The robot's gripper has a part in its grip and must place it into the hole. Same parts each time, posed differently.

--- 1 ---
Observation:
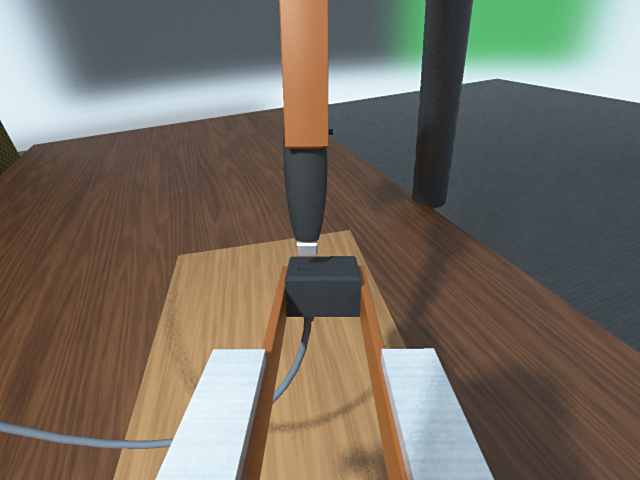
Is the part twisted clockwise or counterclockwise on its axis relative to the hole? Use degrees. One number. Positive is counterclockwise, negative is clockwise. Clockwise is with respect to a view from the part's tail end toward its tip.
0

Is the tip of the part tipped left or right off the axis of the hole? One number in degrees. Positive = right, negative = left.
0

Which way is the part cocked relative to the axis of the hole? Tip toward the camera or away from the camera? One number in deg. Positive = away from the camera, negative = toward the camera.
0

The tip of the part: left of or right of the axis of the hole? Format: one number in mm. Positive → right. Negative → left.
0.0

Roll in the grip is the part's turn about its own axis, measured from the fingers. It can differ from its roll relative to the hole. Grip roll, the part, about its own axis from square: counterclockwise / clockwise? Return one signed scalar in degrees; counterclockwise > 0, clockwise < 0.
0

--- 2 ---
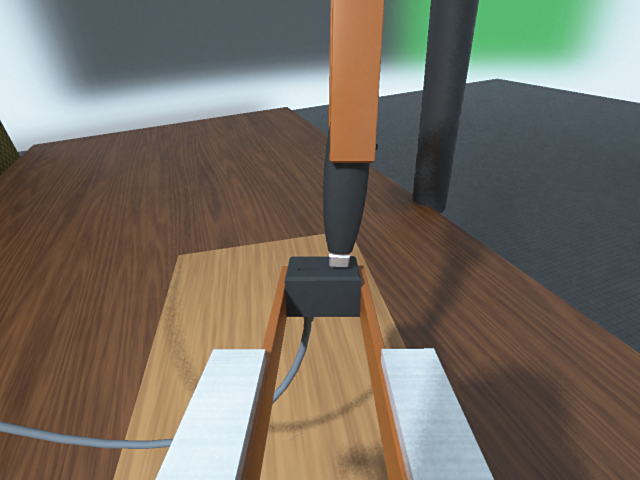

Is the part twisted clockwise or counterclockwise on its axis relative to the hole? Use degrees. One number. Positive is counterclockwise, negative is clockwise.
+1

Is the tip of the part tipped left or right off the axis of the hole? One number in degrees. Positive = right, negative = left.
-3

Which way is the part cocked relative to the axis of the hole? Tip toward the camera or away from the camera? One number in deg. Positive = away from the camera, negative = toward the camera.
+5

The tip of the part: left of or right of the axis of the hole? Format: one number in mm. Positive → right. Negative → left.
+11.5

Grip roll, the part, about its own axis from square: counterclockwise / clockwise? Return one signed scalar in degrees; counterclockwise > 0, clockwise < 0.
0

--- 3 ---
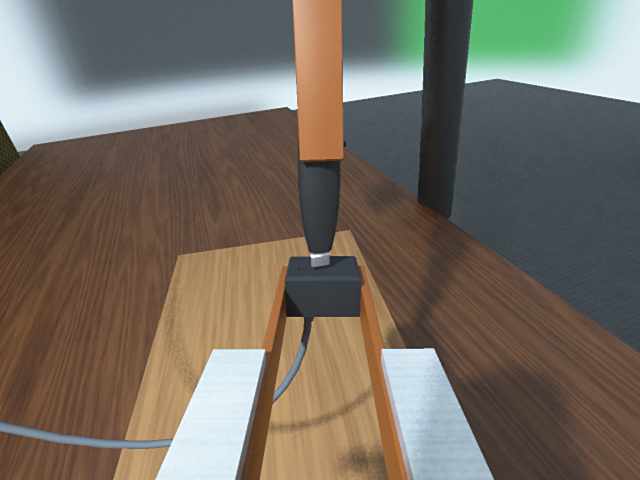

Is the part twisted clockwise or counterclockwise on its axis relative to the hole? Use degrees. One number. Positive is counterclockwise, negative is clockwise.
+19

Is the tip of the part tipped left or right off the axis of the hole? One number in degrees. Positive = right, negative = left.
0

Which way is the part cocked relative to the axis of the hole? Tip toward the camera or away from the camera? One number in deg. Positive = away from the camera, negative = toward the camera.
+2

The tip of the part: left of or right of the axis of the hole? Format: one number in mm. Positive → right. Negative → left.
+4.8

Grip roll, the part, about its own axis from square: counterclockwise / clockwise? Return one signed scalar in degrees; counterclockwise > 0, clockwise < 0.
+20

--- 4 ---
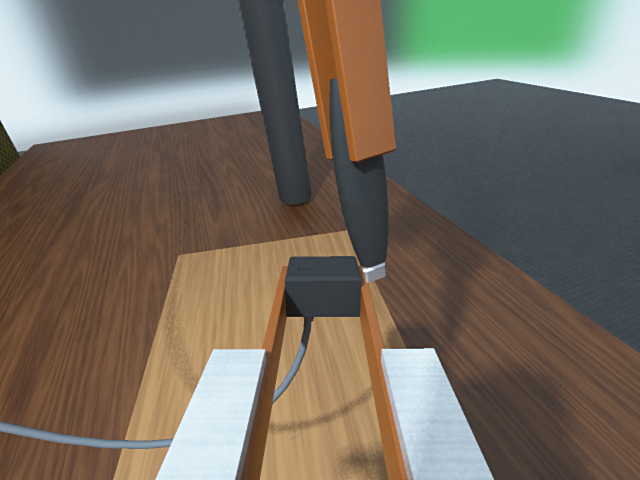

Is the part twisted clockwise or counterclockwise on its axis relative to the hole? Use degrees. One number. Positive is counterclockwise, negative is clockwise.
+20

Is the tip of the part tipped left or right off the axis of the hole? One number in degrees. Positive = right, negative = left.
+10

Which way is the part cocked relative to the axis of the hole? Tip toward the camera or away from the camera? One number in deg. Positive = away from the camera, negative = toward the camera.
+3

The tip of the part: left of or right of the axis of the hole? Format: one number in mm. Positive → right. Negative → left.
+23.3

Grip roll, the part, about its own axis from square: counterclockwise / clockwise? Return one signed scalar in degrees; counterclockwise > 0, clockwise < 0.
-11

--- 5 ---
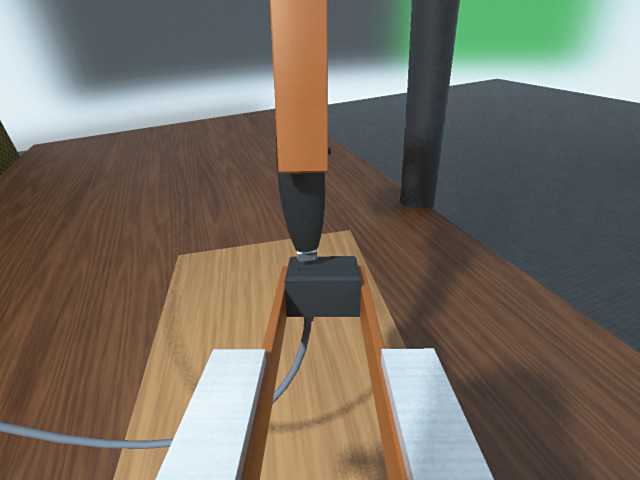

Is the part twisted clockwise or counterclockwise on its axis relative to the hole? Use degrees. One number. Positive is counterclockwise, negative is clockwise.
+8

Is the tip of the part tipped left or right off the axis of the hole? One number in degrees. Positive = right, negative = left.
+2

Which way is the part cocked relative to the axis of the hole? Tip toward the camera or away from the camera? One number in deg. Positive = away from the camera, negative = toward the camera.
+20

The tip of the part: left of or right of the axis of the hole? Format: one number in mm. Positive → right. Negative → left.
0.0

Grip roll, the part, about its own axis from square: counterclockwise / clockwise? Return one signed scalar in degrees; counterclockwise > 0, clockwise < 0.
+5

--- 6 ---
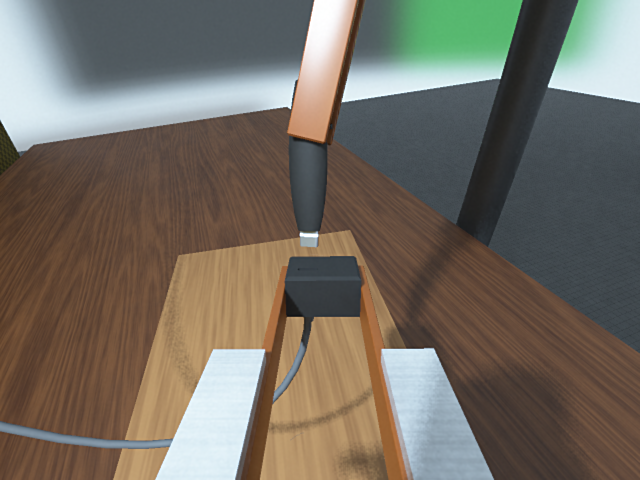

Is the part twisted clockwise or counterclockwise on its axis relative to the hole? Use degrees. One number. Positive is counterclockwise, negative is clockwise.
-21

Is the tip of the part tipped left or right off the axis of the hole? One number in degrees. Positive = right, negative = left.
0

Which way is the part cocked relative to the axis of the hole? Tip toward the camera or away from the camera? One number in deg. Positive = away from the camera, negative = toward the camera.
-10

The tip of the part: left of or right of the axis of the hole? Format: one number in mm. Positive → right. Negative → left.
+0.7

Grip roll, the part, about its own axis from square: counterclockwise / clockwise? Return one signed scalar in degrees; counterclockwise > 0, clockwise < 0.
-10

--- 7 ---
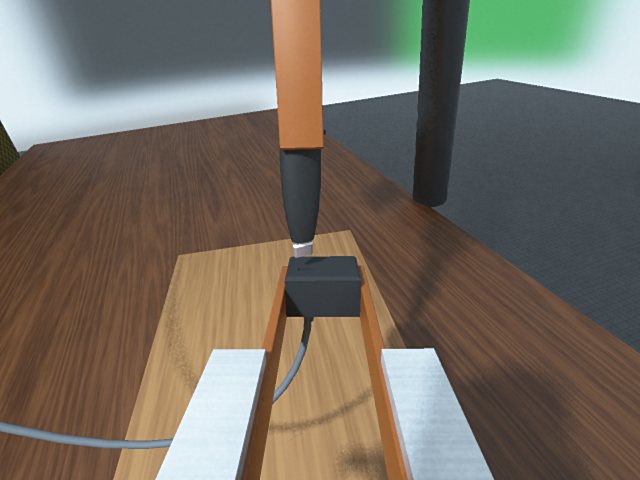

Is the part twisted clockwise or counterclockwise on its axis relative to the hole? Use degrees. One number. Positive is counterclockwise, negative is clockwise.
+29

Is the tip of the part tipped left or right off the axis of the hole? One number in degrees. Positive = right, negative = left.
0

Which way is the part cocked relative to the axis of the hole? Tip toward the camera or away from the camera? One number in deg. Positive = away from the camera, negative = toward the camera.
0

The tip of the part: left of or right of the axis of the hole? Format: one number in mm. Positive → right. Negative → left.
-1.5

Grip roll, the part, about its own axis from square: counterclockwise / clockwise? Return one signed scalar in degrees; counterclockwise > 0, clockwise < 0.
+29

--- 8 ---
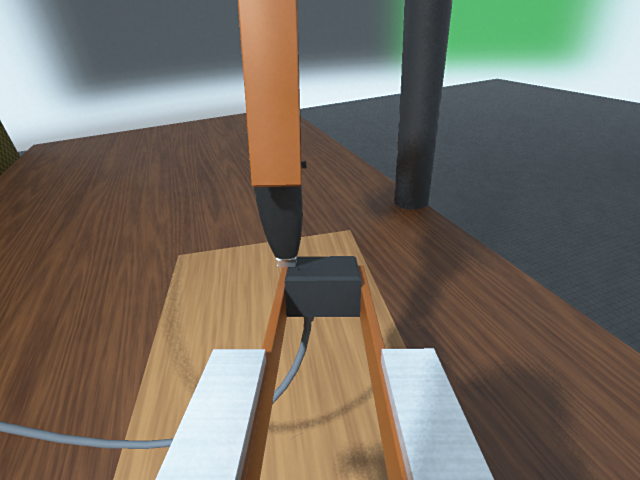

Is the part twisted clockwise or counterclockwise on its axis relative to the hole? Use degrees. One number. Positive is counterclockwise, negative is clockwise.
+3

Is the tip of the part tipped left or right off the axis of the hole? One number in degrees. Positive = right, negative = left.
+2

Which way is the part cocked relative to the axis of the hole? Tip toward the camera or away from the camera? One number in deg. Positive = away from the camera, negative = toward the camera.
+23

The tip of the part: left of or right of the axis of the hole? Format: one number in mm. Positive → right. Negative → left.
-7.6

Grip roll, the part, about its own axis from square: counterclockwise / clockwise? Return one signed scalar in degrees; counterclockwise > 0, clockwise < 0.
0
